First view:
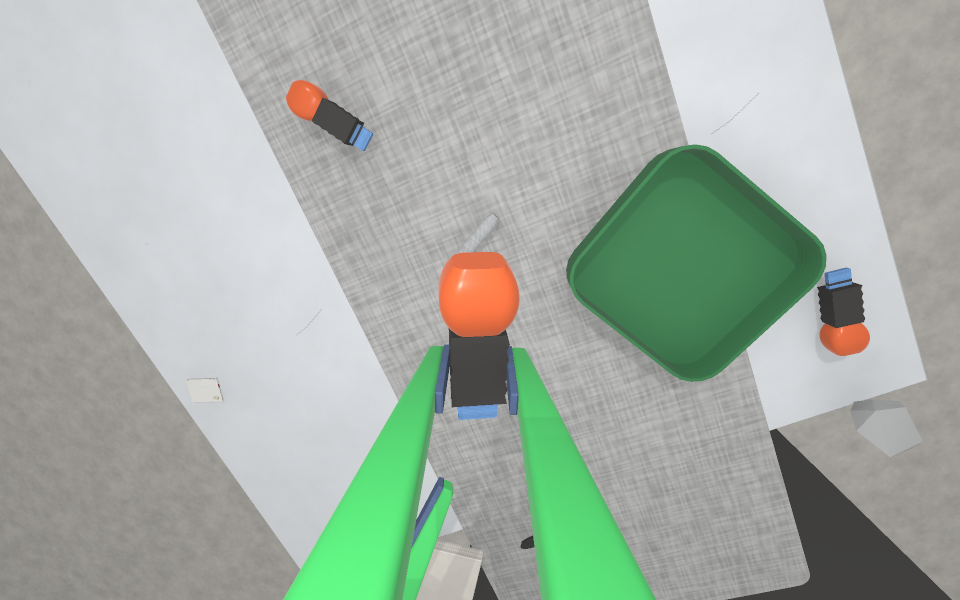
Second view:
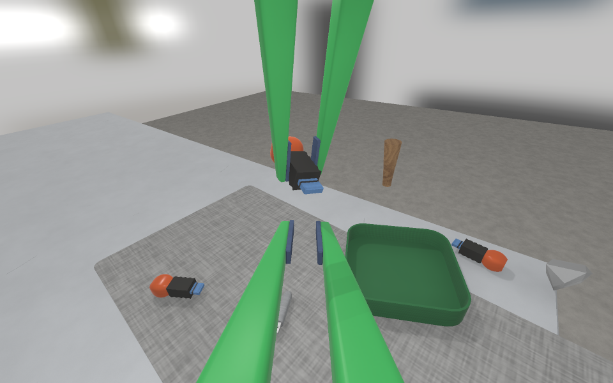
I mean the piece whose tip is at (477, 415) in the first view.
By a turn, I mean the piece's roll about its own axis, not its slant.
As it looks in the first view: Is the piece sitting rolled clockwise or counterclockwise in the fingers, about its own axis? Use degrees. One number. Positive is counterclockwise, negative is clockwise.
6
